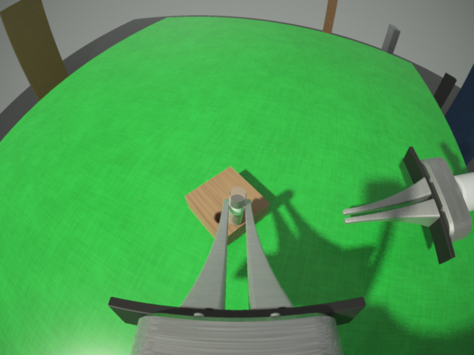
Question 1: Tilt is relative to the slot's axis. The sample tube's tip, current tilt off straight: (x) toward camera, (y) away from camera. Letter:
y

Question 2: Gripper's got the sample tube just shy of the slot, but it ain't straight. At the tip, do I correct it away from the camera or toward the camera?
Toward

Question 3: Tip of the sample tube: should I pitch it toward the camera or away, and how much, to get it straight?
Toward, 3.4°

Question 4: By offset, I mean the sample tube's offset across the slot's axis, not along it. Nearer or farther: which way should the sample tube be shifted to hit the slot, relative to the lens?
Farther

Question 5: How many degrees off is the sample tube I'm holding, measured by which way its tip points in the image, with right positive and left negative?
-2.9°

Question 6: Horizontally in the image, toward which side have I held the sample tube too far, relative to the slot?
The right.

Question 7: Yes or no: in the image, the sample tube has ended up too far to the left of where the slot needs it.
No
